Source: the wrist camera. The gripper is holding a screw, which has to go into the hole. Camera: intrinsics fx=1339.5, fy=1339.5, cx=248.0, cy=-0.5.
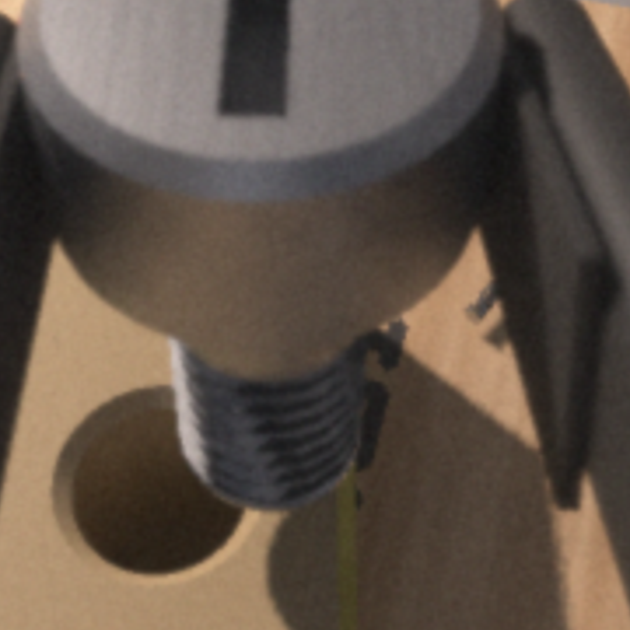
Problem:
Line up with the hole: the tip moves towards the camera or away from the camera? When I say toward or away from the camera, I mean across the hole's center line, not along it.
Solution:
Away

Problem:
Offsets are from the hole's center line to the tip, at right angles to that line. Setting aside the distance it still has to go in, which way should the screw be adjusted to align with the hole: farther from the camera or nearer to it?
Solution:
Farther

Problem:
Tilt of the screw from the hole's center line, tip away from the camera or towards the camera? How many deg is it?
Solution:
0 deg

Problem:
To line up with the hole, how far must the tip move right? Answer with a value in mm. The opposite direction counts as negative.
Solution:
-12.9
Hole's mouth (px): [158, 479]
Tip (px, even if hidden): [271, 431]
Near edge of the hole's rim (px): [163, 566]
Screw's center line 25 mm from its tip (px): [267, 292]
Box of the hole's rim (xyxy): [69, 400, 247, 566]
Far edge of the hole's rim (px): [154, 400]
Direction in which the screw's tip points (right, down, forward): [0.03, 0.75, 0.66]
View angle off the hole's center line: 29 deg
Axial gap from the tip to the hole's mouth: 10.3 mm
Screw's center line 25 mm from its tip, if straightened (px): [266, 292]
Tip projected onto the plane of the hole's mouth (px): [272, 479]
